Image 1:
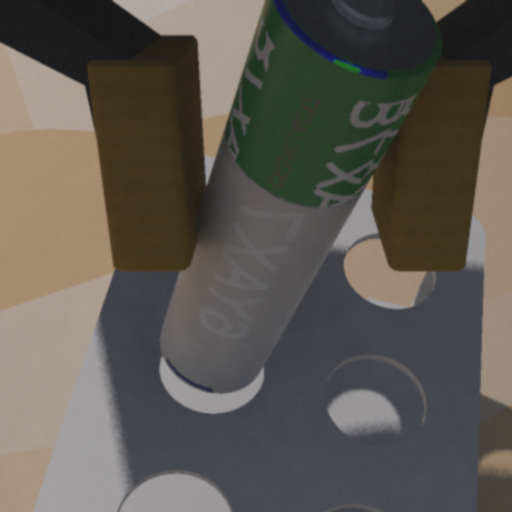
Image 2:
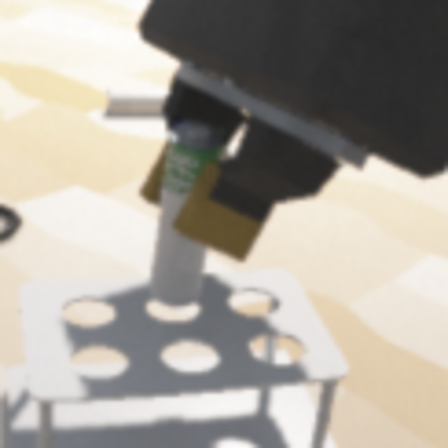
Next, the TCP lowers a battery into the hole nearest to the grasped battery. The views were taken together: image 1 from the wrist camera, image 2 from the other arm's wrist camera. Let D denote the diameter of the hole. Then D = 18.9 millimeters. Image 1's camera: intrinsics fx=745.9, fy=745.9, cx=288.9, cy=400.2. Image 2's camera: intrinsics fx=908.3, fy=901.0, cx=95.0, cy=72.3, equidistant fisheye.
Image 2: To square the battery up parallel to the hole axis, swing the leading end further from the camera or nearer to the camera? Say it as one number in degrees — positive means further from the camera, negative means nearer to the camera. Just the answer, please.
-10
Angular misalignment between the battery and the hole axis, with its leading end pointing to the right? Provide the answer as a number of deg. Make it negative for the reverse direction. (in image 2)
-4
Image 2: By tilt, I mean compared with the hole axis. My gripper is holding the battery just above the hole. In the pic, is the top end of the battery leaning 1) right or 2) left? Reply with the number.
1
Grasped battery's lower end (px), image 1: (212, 347)
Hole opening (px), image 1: (212, 366)
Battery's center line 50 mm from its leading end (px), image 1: (310, 125)
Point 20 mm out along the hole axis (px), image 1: (217, 301)
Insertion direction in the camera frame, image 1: [-0.13, 0.47, 0.88]
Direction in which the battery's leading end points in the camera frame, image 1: [-0.31, 0.45, 0.84]
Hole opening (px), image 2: (173, 306)
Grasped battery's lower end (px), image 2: (173, 291)
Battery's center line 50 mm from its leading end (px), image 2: (193, 175)
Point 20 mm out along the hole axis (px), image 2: (176, 258)
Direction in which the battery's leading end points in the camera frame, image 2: [-0.08, 0.88, 0.46]
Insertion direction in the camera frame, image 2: [-0.02, 0.95, 0.30]
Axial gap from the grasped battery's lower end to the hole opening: 6 mm
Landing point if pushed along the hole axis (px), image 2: (172, 306)
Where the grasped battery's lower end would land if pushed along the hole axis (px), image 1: (211, 366)
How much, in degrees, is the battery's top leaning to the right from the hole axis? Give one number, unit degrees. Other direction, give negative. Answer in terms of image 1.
11
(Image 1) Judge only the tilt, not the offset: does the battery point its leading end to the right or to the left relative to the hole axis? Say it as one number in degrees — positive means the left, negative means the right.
11
